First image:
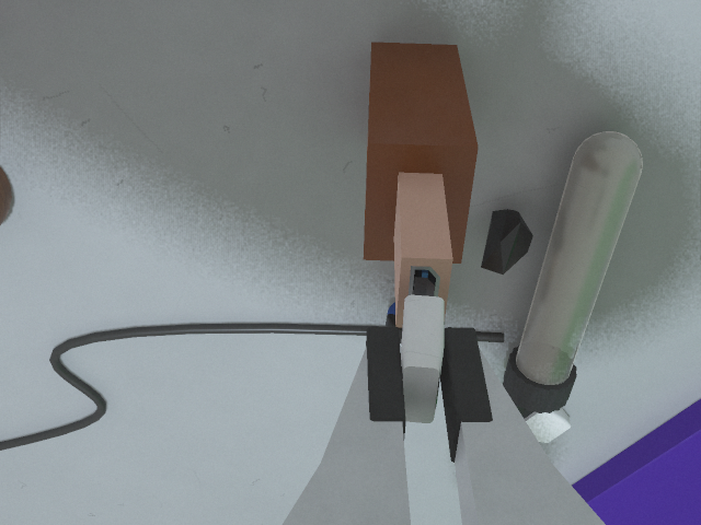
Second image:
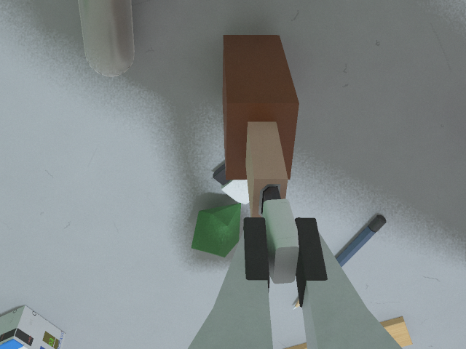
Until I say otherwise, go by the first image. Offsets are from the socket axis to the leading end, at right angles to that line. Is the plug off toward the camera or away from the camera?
away from the camera

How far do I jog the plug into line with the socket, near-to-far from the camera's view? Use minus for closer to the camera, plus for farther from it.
-0.9 mm

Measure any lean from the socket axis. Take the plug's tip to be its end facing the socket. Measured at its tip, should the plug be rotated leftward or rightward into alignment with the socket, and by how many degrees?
Leftward, 4°

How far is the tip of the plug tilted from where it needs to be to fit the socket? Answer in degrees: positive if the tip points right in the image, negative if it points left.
+4°

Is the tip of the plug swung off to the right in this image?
Yes.
